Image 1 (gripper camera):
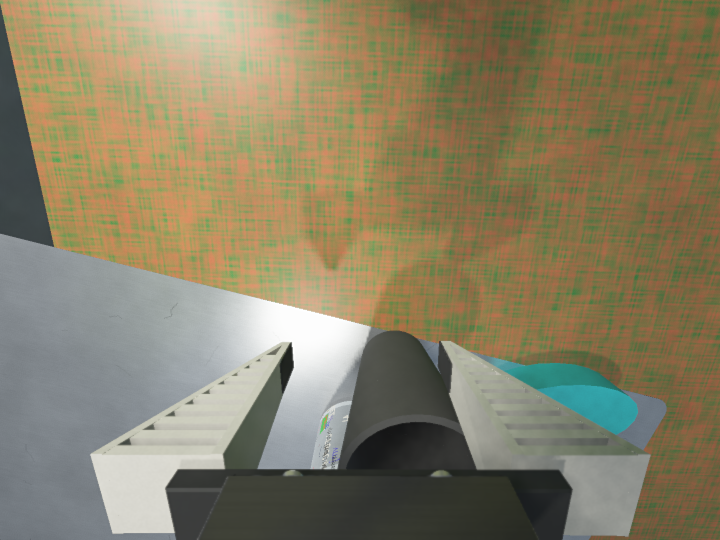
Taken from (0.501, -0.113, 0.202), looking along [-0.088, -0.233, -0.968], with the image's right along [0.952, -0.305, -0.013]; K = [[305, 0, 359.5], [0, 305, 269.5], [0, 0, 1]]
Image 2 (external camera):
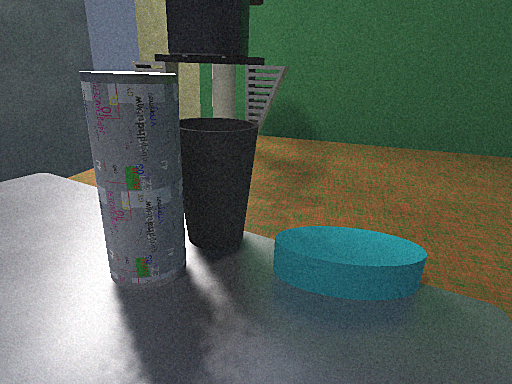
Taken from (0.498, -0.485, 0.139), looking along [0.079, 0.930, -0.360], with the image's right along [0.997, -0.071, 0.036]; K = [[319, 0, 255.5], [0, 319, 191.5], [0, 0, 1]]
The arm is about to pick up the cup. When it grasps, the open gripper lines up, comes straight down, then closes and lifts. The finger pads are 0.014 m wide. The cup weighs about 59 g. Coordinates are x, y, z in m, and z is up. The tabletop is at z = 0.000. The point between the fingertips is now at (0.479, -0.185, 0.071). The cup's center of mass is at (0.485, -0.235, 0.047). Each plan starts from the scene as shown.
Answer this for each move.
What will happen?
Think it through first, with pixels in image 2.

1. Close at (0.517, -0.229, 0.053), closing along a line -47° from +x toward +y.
Open fingertips: (225, 168) and (285, 187)
Their height above the table: 0.053 m
Way in: a finger hits the cup at (227, 118).
Answer: A finger hits the cup on the way in.

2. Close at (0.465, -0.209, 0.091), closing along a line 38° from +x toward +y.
Open fingertips: (153, 130) and (224, 122)
Their height above the table: 0.091 m
Way in: clear.
The fingers overlap it by 0.007 m from their tips.
They meet a corner or a slope.
That's too steep for friction to hold.
Answer: It slips out as the fingers close.
